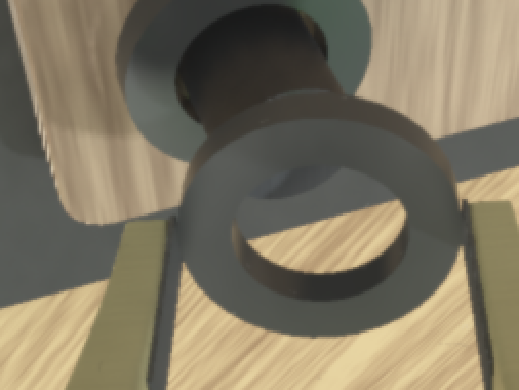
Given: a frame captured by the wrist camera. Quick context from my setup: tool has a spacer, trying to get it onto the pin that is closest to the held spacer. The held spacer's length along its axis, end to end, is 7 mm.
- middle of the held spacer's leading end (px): (320, 208)
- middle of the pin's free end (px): (291, 146)
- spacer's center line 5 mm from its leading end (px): (320, 229)
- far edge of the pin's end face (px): (313, 188)
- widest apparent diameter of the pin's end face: 145 px
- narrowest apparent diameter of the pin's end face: 99 px
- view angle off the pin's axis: 47°
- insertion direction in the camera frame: [-0.38, -0.70, 0.60]
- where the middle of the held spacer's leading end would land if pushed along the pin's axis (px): (299, 166)
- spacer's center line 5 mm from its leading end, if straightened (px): (332, 231)
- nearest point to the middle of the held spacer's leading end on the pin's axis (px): (313, 188)

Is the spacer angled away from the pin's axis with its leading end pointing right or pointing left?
right

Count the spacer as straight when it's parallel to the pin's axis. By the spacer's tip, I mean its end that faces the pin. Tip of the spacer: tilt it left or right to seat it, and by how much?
Left by 16°

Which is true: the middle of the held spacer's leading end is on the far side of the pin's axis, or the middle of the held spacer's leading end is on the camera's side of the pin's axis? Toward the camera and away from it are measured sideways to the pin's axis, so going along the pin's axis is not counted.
far side

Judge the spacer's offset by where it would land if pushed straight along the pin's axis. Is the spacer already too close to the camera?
No

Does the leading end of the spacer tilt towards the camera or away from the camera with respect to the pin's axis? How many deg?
away, 15°

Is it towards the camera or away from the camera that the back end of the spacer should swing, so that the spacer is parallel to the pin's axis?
away
